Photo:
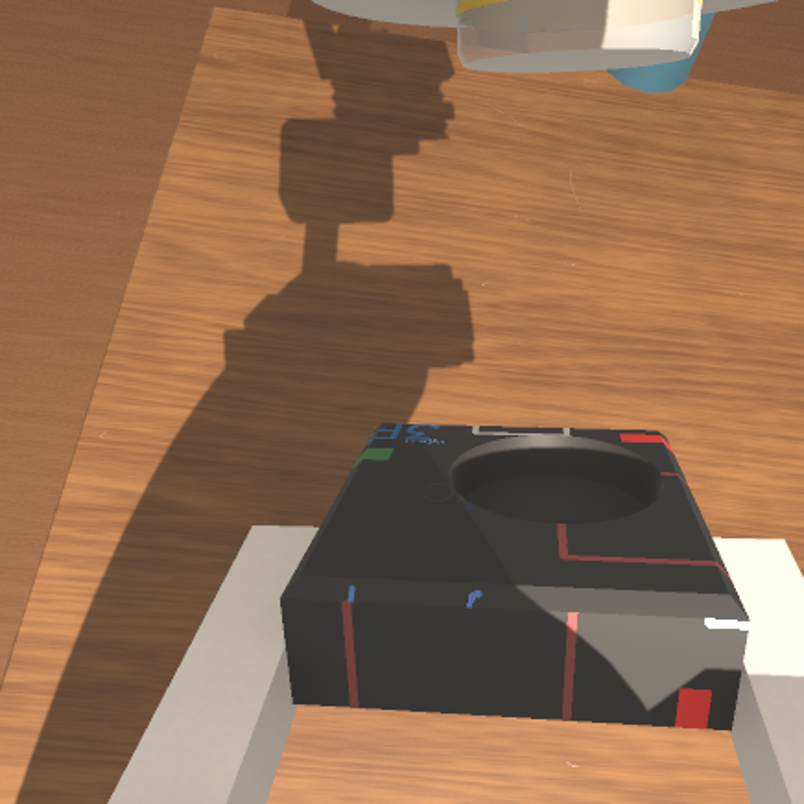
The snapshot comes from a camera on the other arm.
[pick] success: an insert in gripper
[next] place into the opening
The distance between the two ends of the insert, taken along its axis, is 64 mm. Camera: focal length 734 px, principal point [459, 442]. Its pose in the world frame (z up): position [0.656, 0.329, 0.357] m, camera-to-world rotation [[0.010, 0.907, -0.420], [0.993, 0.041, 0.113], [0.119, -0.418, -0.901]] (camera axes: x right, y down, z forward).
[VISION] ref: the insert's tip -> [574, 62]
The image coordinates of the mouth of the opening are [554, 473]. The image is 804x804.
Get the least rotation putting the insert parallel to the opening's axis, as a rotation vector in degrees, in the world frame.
[-1, 0, -1]
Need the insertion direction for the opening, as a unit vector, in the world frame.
[0.68, 0.09, -0.72]
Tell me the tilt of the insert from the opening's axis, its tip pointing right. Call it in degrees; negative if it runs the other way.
1
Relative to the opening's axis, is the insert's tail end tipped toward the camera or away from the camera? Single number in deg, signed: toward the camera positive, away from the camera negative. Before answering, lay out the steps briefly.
If it were straight, the insert would be seen about 95° from end-on
It's seen about 95° from end-on
Its tail end leans 95 - 95 = 0°
=> 0
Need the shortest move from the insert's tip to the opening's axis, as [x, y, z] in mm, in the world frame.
[-1.7, 0.4, -1.6]
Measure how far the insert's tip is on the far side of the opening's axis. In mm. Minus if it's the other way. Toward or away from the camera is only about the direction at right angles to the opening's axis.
-2.3
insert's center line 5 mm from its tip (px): [576, 10]
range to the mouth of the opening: 10.4 cm
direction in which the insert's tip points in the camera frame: [0.03, 0.93, 0.38]
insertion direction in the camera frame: [0.01, 0.93, 0.37]
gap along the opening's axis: 51.3 mm
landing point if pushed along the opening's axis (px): [555, 480]
